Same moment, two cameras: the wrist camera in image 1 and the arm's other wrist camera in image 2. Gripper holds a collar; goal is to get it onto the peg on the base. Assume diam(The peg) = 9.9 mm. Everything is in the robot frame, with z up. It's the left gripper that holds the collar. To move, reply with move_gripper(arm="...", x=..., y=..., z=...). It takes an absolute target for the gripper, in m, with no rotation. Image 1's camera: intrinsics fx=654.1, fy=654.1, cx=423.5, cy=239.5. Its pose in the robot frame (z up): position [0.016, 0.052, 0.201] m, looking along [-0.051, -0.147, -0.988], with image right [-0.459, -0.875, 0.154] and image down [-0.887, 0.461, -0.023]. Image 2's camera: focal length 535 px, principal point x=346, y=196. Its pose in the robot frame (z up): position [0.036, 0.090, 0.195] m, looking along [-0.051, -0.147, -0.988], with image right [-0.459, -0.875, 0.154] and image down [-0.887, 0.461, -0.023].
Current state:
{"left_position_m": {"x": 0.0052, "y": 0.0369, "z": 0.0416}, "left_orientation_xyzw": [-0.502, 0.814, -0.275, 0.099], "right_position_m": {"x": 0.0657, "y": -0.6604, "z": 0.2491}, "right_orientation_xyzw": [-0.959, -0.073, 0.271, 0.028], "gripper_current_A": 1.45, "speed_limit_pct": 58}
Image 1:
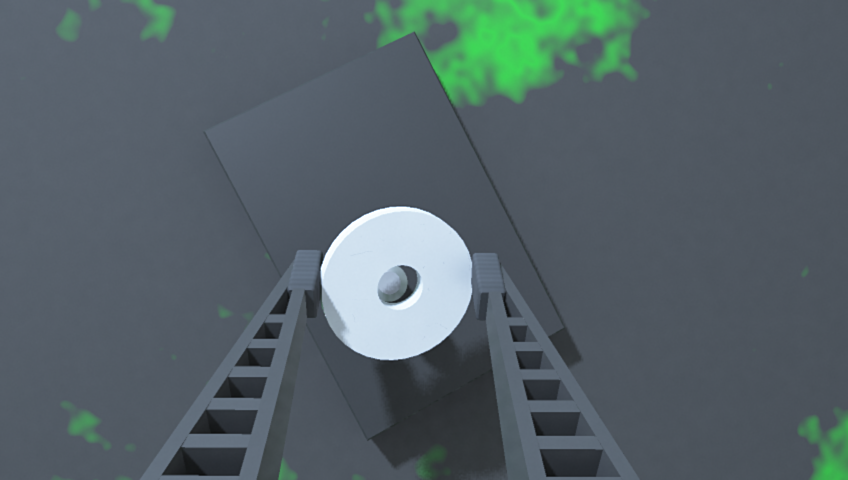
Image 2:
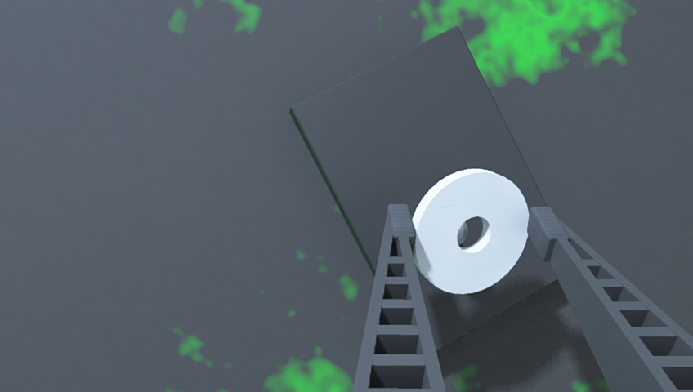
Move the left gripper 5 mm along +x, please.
move_gripper(arm="left", x=0.0102, y=0.0369, z=0.0416)
